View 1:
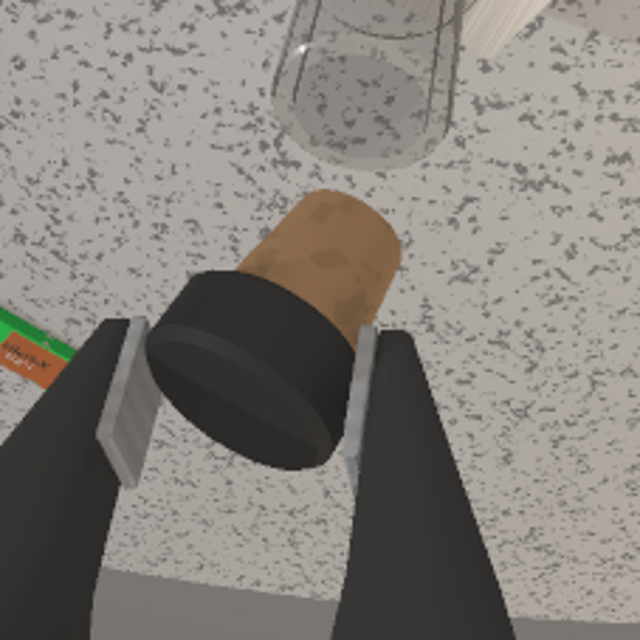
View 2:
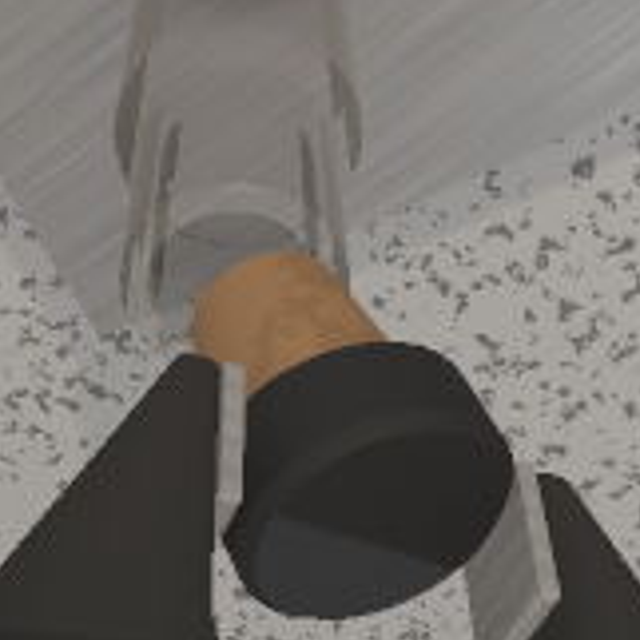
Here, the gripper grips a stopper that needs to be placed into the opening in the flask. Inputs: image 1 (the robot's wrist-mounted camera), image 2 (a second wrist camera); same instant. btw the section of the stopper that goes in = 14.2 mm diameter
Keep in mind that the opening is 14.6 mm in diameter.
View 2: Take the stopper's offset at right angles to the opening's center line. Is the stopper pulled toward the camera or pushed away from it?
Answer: pulled
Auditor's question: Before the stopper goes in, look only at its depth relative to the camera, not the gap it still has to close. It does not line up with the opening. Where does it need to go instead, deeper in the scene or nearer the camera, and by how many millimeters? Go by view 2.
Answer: Deeper in the scene, 5.3 mm
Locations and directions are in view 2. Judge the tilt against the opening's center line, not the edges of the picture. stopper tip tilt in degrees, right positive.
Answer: -19
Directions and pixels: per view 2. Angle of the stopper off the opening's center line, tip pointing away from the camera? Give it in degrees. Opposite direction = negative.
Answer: -9
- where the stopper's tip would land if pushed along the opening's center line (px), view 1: (365, 148)
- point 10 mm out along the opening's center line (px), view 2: (233, 353)
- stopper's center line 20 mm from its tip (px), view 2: (365, 496)
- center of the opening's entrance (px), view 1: (360, 108)
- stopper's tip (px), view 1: (350, 233)
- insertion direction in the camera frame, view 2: [-0.01, -0.31, 0.95]
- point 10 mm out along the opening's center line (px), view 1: (347, 176)
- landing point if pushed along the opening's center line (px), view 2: (265, 233)
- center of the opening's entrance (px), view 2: (234, 287)
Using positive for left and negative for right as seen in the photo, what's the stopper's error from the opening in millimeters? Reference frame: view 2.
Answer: -2.5 mm
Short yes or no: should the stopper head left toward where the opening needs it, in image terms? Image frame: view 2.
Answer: Yes
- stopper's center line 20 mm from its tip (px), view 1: (248, 382)
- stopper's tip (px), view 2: (265, 312)
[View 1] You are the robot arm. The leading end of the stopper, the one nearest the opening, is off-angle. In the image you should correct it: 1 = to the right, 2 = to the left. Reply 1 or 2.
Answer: 2
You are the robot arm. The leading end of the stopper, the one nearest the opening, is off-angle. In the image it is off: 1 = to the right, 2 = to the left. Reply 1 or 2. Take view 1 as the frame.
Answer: 1
